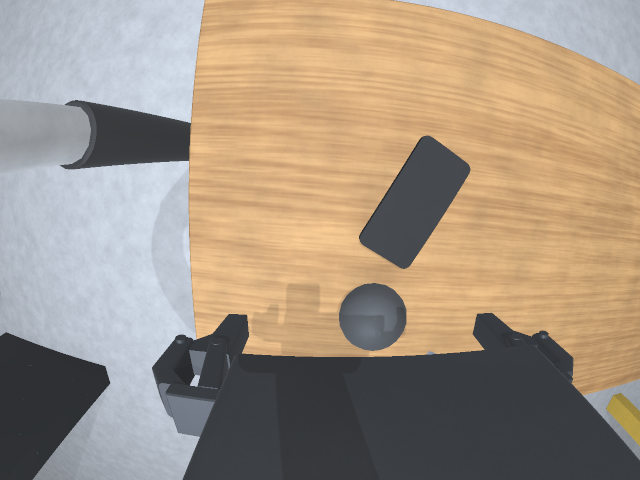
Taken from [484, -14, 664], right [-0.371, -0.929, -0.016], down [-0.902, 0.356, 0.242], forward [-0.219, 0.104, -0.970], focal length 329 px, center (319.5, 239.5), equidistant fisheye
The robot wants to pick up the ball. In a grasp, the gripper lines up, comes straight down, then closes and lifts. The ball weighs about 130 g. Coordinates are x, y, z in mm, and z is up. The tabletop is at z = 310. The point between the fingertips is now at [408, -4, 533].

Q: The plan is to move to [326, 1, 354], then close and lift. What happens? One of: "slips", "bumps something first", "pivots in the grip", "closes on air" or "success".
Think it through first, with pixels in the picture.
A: Open fingertips: [314, 309] and [416, 308]
Their height above the table: 44 mm
Way in: clear.
The fingers overlap it by 28 mm from their tips.
Width at the pads: 68 mm
Once gripped, the pads press on it about 15° from head-on.
Weight: about 130 g
Center of mass: [372, 316], 13 mm horizontally from the middle of where it's gripped
The pads can hold that.
Answer: success
